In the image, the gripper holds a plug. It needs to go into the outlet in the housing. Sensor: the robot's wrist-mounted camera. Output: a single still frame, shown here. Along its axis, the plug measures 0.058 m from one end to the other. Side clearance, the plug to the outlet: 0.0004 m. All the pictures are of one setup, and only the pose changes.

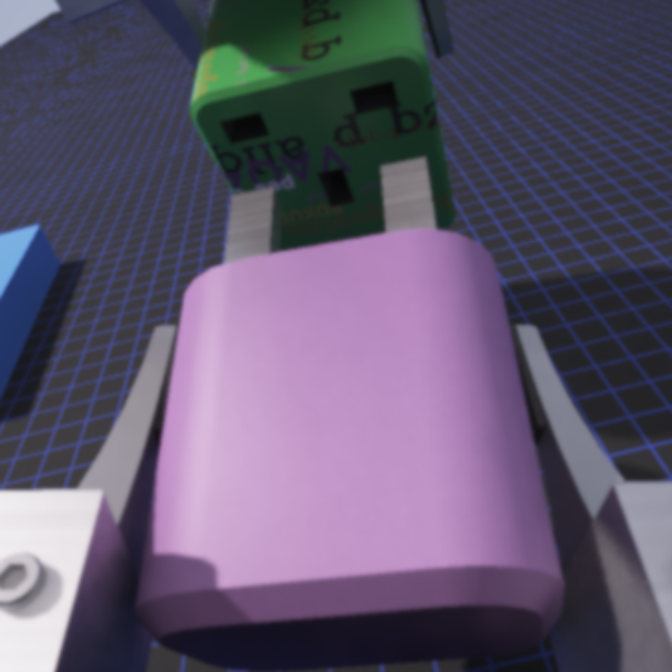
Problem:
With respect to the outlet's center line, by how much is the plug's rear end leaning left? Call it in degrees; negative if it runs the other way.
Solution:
0

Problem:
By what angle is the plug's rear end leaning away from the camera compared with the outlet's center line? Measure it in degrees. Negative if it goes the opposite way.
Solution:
0

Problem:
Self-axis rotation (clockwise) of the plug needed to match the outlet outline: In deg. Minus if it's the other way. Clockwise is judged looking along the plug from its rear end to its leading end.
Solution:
-1
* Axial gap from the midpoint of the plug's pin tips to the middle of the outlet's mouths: 18 mm

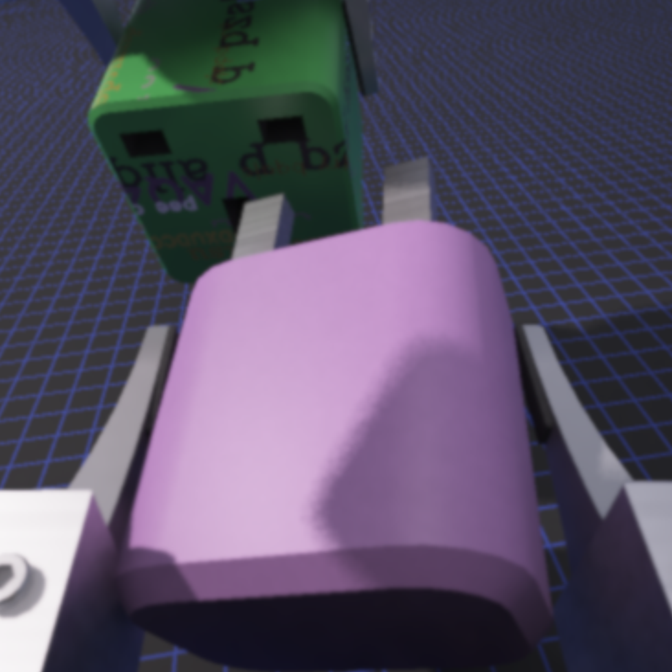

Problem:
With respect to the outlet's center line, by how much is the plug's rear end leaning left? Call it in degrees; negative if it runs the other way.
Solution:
3

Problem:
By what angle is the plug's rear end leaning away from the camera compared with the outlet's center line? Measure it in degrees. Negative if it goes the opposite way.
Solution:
-2

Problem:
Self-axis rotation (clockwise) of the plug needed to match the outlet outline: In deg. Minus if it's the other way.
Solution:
13
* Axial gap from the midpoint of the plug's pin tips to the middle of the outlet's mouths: 11 mm
